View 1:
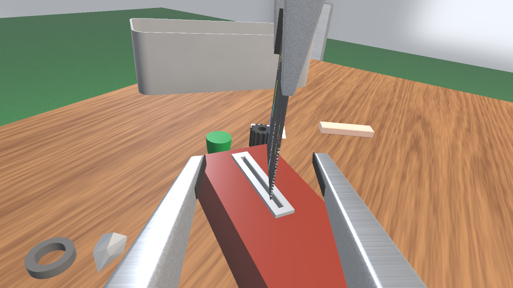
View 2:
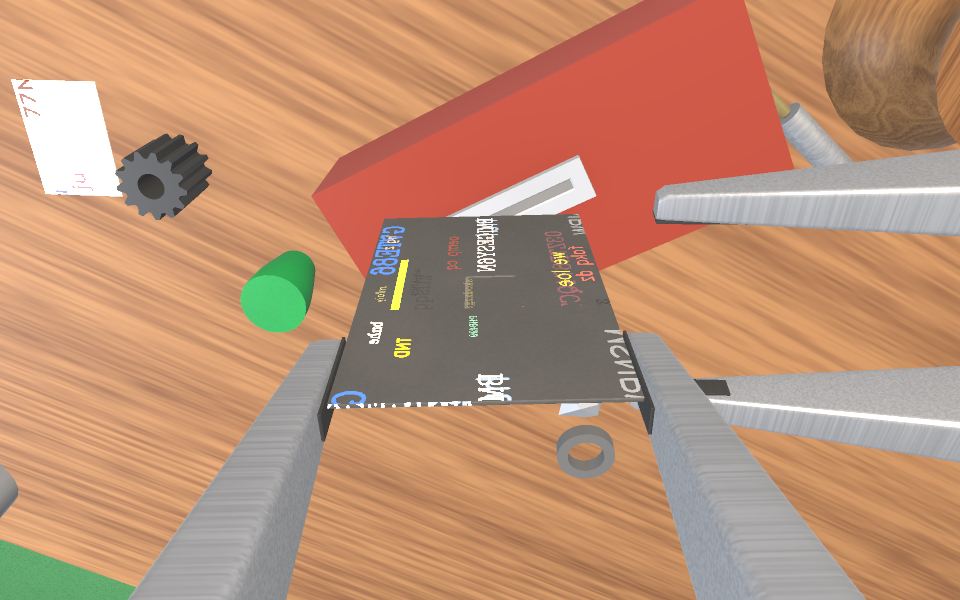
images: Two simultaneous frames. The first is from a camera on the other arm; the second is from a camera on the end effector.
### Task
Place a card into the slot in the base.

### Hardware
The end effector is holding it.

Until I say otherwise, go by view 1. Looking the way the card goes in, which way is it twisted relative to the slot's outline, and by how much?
Clockwise, 26°

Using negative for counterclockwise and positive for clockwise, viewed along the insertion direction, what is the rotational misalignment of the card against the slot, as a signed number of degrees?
+26°

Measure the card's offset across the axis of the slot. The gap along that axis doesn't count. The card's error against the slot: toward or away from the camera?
Away

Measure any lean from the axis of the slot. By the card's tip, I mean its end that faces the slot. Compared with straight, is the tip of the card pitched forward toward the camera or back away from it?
The tip is pitched back away from the camera.

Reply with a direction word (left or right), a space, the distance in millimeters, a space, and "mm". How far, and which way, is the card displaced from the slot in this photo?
right 5 mm
